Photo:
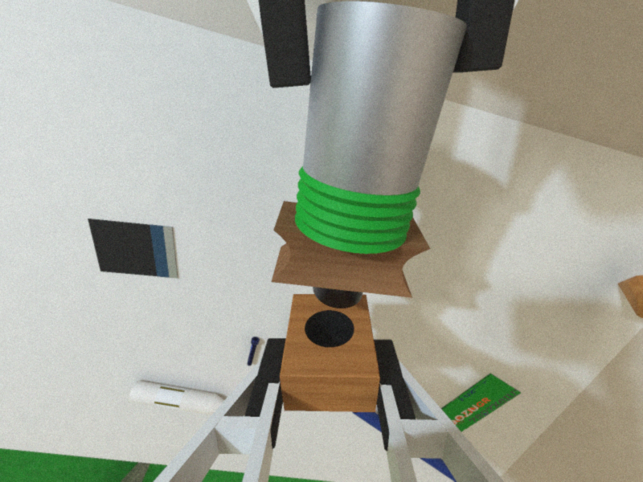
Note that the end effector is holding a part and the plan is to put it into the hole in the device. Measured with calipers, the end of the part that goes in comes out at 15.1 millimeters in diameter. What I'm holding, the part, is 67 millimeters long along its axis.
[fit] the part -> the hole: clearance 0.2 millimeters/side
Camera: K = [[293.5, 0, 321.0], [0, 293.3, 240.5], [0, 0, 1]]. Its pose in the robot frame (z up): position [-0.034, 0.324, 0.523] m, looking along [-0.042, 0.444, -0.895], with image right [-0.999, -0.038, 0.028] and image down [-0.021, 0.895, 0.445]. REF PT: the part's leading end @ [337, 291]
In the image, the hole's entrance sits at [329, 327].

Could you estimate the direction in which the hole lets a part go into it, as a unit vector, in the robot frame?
[-0.05, 1.00, -0.06]

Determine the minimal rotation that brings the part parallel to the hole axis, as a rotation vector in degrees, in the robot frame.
[1, 0, 8]

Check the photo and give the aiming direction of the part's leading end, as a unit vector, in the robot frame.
[0.08, 0.99, -0.07]

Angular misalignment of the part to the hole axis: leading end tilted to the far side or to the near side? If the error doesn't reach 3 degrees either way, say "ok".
ok

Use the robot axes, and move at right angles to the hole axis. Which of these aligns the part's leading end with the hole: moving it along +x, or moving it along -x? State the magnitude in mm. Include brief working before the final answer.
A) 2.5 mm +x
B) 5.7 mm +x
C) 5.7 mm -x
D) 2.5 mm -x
Move right ≈ -2.3 mm, along [-1.00, -0.05, 0.07]
Move to the far side ≈ -3.4 mm, along [-0.07, -0.06, -1.00]
x: -2.3 × -1.0 + -3.4 × -0.07 = 2.5 mm
Answer: A

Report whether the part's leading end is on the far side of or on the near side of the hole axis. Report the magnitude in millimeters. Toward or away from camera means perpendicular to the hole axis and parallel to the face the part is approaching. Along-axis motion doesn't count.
3.4 mm to the far side

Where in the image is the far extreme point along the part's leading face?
[337, 277]

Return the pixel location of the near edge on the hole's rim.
[328, 347]

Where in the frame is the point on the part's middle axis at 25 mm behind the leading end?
[351, 218]

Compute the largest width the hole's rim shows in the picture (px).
50

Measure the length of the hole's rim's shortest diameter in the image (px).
37

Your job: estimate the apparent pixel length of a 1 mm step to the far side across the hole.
2.4

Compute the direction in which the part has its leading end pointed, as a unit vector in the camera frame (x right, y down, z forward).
[-0.12, 0.85, 0.50]

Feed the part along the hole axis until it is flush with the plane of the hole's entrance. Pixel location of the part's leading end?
[336, 319]
